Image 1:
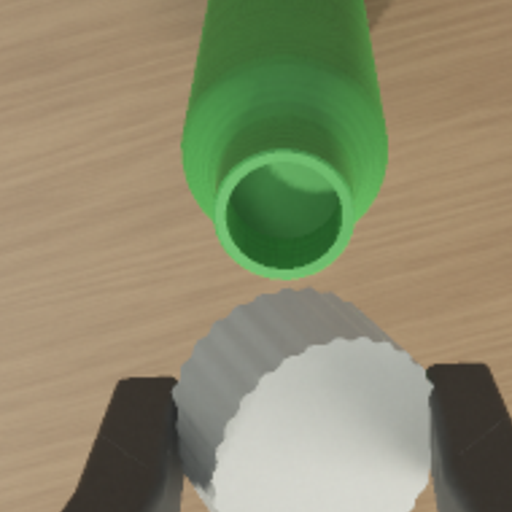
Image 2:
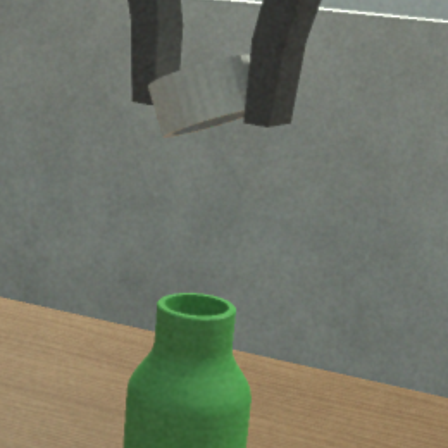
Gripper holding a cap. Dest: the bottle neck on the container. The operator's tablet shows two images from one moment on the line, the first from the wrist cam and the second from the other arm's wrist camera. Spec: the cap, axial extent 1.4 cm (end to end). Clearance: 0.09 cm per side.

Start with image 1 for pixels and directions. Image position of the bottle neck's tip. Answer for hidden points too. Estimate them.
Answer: (284, 216)
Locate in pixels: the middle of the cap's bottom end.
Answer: (279, 398)
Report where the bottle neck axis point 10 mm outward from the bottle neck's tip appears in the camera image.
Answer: (283, 245)
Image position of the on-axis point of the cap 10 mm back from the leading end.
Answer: (316, 440)
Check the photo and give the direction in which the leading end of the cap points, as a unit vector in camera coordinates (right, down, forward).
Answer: [-0.40, -0.23, 0.89]
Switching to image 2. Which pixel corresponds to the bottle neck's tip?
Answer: (196, 305)
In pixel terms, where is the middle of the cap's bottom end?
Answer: (214, 122)
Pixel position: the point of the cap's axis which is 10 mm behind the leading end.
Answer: (203, 84)
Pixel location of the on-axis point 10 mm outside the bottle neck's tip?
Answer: (199, 269)
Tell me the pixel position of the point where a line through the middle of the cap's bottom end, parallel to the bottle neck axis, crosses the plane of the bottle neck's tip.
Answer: (198, 305)
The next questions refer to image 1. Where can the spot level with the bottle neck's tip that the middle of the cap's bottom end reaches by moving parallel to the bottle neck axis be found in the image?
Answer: (281, 219)
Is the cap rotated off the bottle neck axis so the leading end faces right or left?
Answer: Left
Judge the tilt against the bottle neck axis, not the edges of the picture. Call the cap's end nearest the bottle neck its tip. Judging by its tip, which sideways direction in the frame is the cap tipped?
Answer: Left
